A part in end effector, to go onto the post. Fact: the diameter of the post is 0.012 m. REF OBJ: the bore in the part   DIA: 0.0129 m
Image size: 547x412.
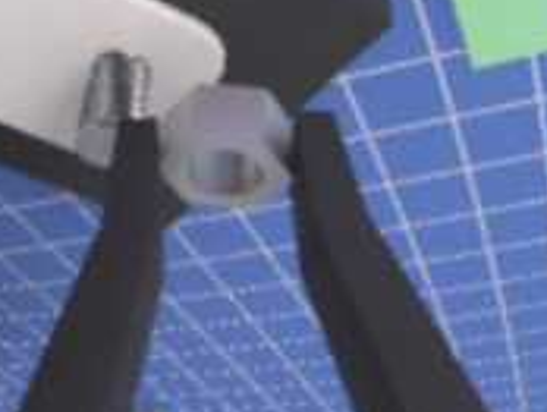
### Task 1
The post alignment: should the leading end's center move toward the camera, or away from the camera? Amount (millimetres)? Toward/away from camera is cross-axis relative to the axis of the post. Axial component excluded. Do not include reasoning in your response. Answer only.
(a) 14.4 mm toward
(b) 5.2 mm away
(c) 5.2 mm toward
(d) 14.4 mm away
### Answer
d
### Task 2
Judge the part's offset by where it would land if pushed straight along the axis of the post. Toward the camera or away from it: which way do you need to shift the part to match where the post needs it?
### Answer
Away
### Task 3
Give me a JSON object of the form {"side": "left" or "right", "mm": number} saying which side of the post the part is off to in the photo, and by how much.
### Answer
{"side": "right", "mm": 20.3}
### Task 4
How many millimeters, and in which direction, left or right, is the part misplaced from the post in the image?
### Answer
20.3 mm, right
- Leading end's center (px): (229, 122)
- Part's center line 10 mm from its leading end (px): (223, 172)
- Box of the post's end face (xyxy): [74, 128, 137, 168]
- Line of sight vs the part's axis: 52 degrees
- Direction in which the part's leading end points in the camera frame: [0.13, -0.81, 0.58]
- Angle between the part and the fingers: 10 degrees
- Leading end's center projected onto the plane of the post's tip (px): (229, 113)
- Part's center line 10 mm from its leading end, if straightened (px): (225, 171)
